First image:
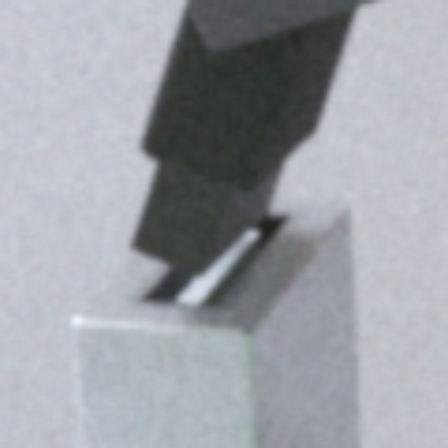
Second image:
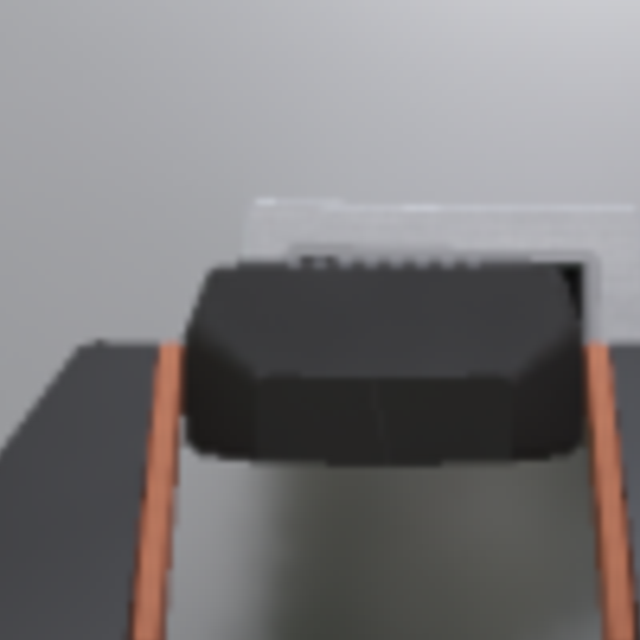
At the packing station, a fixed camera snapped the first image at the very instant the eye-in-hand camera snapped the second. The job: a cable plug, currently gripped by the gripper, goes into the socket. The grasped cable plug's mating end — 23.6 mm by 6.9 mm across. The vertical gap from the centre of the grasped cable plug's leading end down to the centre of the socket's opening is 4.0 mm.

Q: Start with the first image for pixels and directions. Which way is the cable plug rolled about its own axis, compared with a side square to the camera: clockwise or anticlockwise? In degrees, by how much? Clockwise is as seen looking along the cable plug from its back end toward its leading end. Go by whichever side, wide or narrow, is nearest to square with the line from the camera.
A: 10° clockwise
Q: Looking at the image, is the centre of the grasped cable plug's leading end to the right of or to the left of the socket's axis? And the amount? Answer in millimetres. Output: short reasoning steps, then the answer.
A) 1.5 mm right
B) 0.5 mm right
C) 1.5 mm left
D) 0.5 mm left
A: Leading end at [201, 231], socket at [218, 257]
Gap along the axis ≈ 4.0 mm
Pushed straight in, it lands at [203, 273]
Its miss has a component of 15.9 px to the left
Scale that way ≈ 10.94 px/mm
Offset = 15.9 / 10.94 = 1.5 mm
Final answer: C
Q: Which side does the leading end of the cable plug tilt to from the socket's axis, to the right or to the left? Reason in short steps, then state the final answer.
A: Leading end at [201, 231]
10 mm back along its center line: [234, 130]
If it were straight, that would be at [195, 126]
The difference has a component of 38.7 px to the right
At about 11.13 px/mm, that's 38.7 / 11.13 = 3.5 mm
Its back end leans asin(3.5 / 10) = 20° that way, so its leading end points to the left
Final answer: left
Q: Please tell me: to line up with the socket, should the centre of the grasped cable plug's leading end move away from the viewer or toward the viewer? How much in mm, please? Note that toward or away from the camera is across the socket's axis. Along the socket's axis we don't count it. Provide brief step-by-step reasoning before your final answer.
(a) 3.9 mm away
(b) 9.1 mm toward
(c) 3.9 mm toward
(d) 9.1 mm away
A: Leading end at [201, 231], socket at [218, 257]
Gap along the axis ≈ 4.0 mm
Pushed straight in, it lands at [203, 273]
Its miss has a component of 15.4 px toward the viewer
Scale that way ≈ 3.9 px/mm
Offset = 15.4 / 3.9 = 3.9 mm
Final answer: a
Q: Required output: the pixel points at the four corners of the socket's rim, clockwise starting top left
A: [220, 211], [292, 215], [216, 308], [138, 302]
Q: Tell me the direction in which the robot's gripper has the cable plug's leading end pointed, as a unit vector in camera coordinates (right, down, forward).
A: [-0.31, 0.94, 0.16]
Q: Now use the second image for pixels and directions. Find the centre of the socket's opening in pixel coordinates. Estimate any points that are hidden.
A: [439, 303]
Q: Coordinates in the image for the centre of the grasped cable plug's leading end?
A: [383, 298]
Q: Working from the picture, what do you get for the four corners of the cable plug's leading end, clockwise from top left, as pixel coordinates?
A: [237, 256], [530, 256], [529, 334], [238, 334]
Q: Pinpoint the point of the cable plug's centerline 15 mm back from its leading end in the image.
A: [383, 354]
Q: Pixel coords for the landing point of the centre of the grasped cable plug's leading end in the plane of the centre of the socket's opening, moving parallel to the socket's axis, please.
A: [389, 300]
